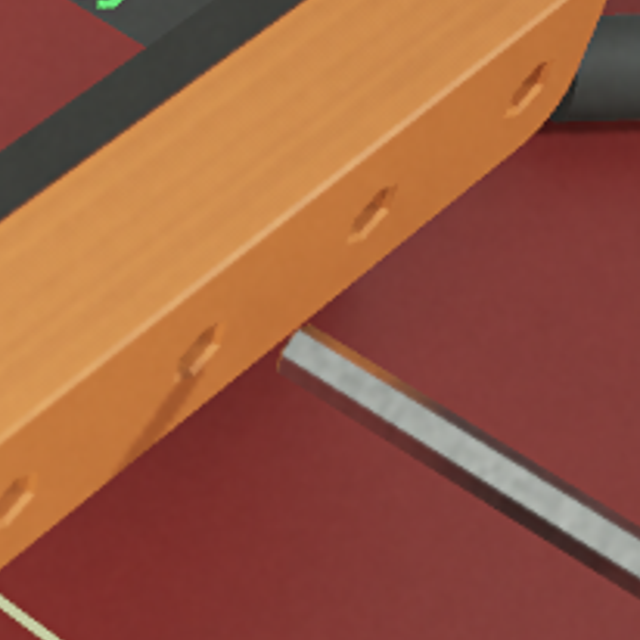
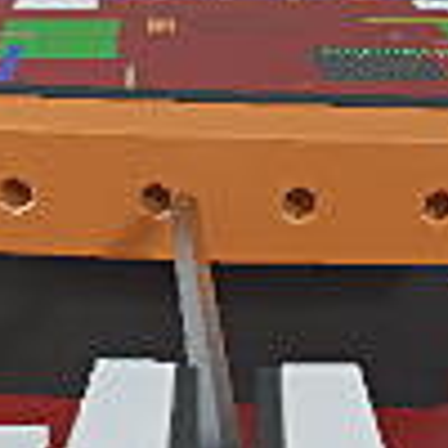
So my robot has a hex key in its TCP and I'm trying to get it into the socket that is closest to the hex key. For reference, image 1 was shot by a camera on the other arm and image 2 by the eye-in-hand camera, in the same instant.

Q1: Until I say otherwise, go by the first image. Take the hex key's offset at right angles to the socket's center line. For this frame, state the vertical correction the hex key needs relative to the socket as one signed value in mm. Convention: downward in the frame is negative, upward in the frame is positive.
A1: -4.9 mm

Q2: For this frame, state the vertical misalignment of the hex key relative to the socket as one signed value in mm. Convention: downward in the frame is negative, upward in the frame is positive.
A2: +4.9 mm

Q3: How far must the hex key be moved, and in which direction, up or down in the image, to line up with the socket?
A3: 4.9 mm down

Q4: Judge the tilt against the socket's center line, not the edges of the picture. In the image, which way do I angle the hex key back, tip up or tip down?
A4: Tip up

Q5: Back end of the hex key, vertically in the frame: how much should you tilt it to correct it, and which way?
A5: 6°, down
